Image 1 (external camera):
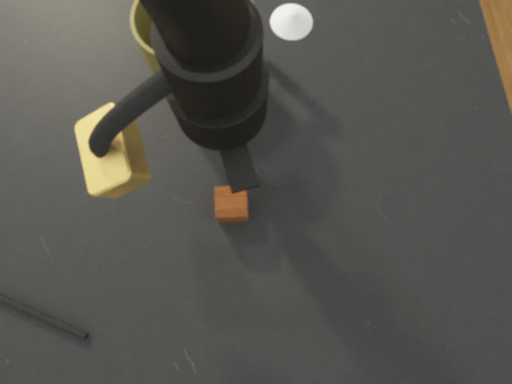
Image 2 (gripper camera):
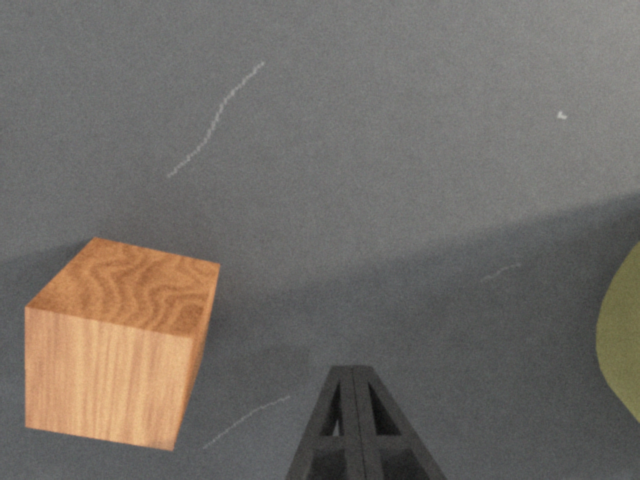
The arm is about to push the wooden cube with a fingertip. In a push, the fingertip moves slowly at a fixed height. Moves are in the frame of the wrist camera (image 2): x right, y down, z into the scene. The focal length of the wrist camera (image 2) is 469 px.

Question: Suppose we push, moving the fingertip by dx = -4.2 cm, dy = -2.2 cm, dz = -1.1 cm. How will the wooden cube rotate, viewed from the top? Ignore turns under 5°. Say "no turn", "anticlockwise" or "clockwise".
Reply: anticlockwise
